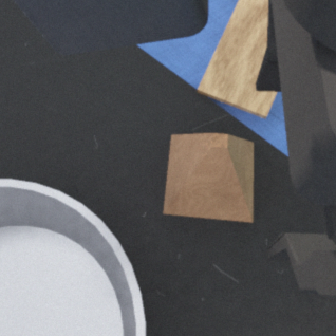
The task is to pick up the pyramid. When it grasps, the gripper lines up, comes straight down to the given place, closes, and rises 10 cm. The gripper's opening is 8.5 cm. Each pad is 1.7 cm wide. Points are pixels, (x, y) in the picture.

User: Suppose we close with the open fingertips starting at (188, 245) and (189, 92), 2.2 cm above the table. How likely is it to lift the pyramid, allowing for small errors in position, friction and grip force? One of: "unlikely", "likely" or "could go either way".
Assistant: likely
